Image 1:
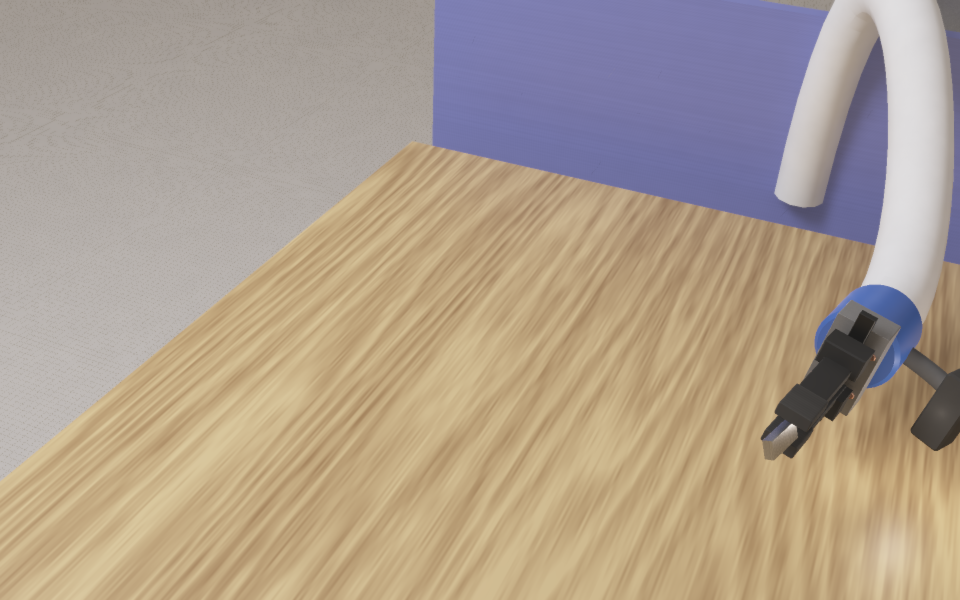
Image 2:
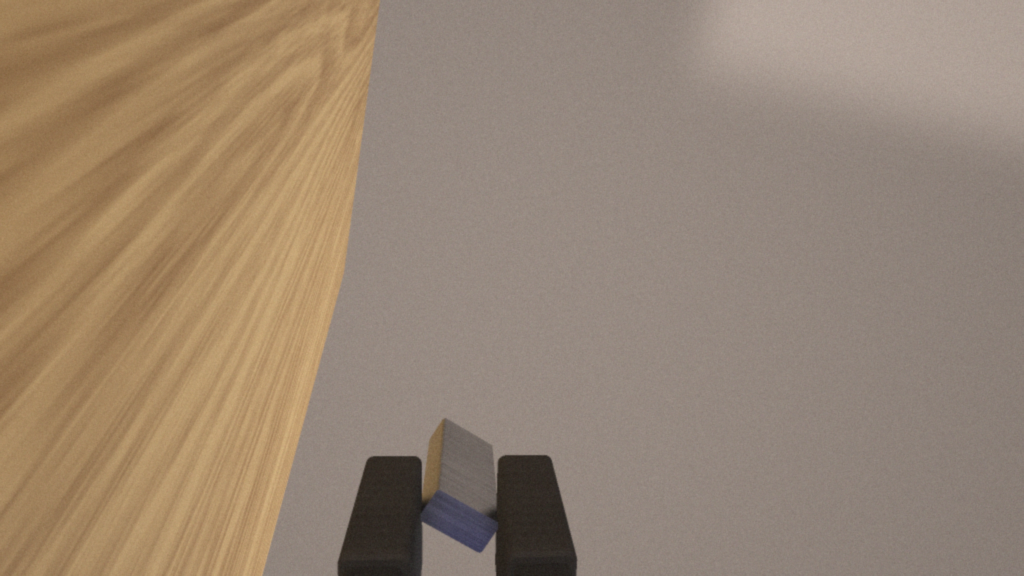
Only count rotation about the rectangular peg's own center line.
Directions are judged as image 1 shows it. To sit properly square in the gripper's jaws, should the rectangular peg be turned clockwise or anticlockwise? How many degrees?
Clockwise, 31.7 degrees
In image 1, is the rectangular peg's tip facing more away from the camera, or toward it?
Toward
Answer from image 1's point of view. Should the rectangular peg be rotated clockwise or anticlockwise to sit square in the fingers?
Clockwise
